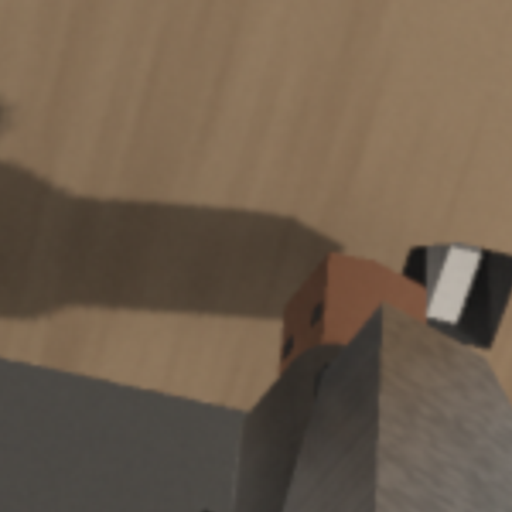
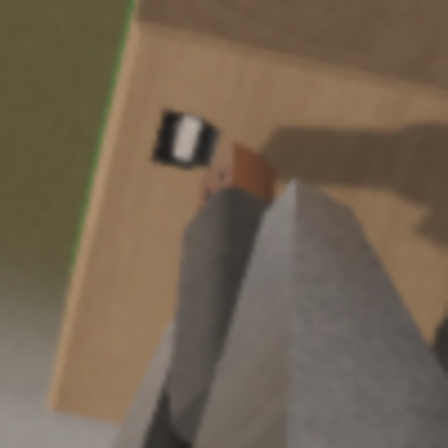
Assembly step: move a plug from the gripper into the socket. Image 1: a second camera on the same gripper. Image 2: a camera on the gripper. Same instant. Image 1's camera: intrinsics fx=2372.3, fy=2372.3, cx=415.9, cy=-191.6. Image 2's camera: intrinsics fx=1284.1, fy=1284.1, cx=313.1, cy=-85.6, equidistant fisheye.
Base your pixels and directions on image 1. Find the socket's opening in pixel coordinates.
(453, 292)
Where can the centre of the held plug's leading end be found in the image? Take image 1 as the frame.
(351, 300)
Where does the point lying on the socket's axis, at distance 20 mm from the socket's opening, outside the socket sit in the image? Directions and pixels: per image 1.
(454, 494)
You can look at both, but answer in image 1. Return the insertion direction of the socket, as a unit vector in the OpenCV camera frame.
[0.01, -0.46, 0.89]
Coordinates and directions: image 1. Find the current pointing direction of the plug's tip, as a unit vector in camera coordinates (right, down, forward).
[0.01, -0.46, 0.89]
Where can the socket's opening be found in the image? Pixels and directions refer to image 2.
(186, 142)
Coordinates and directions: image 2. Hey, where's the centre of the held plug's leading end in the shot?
(240, 172)
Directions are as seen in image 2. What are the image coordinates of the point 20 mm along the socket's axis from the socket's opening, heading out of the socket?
(176, 235)
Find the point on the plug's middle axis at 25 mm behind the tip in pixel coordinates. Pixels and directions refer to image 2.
(235, 297)
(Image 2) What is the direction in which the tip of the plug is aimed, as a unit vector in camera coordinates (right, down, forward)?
[-0.03, -0.40, 0.92]
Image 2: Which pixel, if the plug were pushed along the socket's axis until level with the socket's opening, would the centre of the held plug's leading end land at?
(241, 156)
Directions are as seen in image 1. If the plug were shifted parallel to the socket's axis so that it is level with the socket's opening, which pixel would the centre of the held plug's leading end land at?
(353, 265)
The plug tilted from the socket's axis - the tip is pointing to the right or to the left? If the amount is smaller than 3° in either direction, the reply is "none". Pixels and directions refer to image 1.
none
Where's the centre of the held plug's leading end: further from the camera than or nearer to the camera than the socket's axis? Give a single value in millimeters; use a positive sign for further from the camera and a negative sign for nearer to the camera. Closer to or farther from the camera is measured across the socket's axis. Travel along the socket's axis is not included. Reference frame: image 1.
-2.1
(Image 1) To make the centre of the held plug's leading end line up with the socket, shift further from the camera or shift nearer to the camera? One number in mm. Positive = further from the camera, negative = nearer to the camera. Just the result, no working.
2.1
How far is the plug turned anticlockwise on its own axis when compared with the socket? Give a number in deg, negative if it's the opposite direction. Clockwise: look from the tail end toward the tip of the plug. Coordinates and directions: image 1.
-19
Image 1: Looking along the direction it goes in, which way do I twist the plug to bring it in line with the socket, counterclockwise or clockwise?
Twist it 19° counterclockwise.
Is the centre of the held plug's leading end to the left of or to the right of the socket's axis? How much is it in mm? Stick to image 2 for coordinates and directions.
Right, 7.3 mm
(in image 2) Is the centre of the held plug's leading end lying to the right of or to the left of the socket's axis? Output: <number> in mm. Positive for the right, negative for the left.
7.3
